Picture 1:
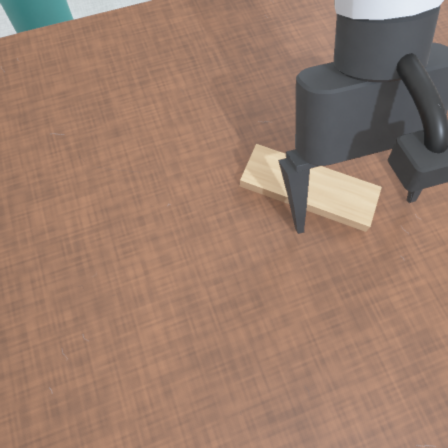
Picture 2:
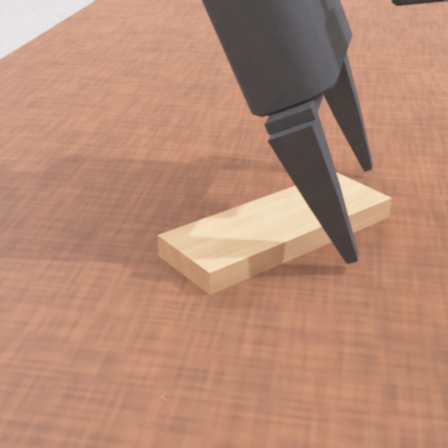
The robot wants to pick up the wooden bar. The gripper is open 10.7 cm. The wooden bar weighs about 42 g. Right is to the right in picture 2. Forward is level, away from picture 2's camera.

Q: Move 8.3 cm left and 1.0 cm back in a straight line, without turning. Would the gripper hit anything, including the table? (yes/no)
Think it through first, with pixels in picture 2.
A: Path of the gripper's tip: (361, 209) to (214, 217)
Height above the table: 0.6 cm to 0.6 cm
After 3.7 cm, a finger hits the wooden bar at (266, 249).
Answer: yes
